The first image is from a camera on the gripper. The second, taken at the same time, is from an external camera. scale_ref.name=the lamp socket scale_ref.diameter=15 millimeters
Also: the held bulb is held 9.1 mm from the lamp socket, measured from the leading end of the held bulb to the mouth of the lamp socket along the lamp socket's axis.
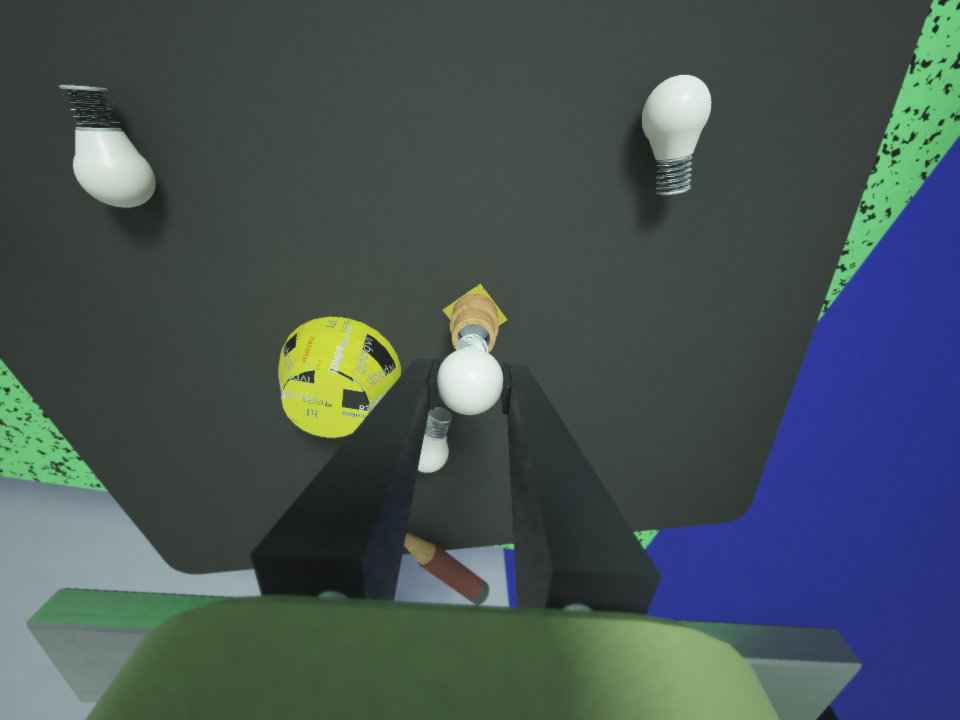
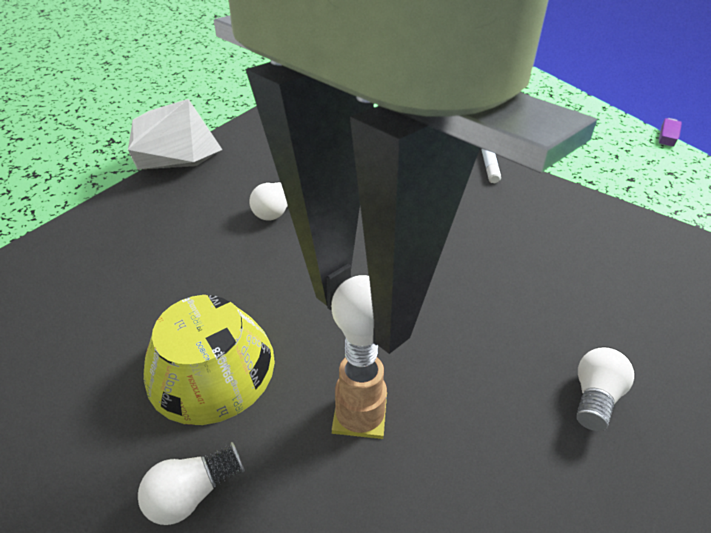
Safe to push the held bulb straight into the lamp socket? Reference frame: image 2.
Yes. It's lined up and straight, so slide it straight in.
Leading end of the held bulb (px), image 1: (472, 348)
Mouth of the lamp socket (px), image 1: (473, 339)
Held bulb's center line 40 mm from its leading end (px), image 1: (469, 396)
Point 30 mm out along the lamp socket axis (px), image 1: (471, 370)
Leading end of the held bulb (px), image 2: (361, 355)
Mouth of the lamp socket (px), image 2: (361, 368)
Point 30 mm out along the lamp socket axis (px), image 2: (362, 322)
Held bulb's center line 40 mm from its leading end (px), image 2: (363, 287)
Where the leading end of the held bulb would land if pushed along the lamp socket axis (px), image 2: (360, 368)
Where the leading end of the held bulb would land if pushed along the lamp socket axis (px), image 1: (472, 339)

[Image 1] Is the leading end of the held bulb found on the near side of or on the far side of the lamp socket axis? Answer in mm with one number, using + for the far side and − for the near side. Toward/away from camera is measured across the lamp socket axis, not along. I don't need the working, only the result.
0.2

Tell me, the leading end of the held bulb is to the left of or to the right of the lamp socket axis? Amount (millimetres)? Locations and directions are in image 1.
Left, 0.4 mm

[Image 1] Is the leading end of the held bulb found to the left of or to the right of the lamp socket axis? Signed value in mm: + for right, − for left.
-0.4
